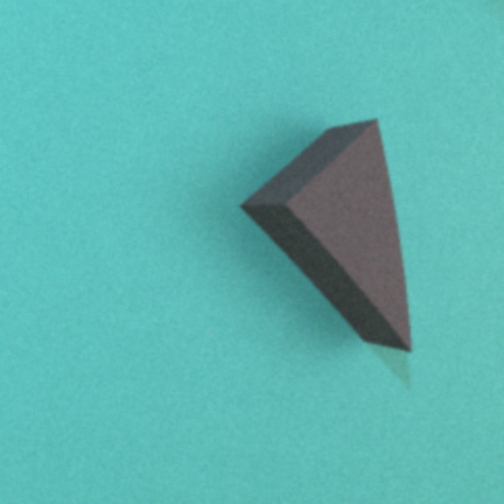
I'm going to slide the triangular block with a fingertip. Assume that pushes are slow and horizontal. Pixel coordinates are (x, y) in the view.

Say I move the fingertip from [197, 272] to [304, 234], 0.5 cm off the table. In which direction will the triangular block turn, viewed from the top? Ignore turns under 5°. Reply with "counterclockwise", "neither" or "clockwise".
clockwise
